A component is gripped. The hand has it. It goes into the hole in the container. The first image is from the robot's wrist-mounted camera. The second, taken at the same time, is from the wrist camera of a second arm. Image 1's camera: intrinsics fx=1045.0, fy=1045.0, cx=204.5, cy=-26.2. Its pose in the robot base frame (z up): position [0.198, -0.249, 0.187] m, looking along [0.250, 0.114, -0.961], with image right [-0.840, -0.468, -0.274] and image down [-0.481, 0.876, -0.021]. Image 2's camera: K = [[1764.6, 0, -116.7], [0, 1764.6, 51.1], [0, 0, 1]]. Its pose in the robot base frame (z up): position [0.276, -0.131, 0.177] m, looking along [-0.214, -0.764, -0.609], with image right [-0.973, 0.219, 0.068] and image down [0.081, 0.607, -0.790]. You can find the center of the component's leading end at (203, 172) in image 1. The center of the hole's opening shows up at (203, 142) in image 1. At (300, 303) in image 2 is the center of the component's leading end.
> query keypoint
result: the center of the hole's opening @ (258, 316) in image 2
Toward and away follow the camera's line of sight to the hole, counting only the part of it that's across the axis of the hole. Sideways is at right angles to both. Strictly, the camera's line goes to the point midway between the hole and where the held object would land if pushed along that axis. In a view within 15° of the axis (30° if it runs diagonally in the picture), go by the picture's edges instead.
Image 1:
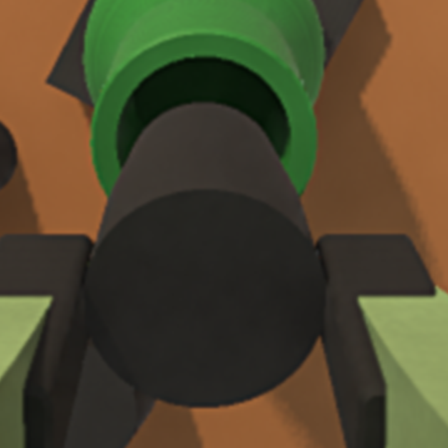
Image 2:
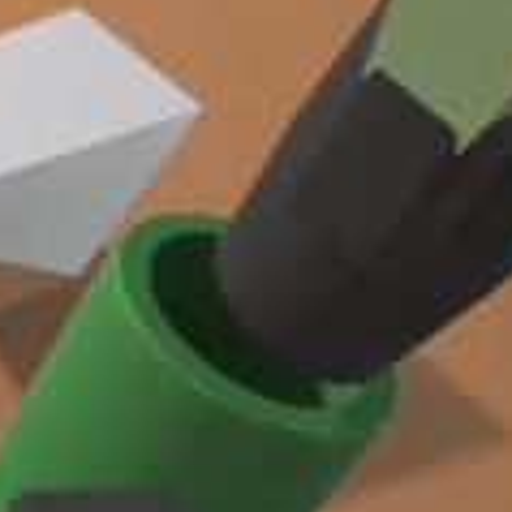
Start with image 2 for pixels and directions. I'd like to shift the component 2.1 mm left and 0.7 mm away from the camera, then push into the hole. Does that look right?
Not yet. Swing the component's tail end 6° left, pivoting on its leading end. Then make that move, and guide it straight in.
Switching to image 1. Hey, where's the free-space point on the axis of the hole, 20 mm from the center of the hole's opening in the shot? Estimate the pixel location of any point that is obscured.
(203, 205)
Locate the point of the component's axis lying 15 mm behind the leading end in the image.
(204, 239)
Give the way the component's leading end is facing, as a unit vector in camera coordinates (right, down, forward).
[-0.01, -0.24, 0.97]
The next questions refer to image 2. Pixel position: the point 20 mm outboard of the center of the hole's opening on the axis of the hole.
(385, 129)
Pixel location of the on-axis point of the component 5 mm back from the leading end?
(337, 262)
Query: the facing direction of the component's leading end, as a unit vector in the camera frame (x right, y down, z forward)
[-0.44, 0.70, 0.56]
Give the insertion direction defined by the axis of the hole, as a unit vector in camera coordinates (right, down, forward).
[-0.37, 0.78, 0.51]
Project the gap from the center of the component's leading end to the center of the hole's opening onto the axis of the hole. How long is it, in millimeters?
3.7 mm
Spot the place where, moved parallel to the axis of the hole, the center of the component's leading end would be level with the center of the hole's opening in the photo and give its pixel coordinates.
(277, 336)
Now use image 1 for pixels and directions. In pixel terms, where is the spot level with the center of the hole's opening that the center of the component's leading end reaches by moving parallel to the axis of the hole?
(203, 161)
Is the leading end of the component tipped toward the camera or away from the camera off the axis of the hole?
Toward
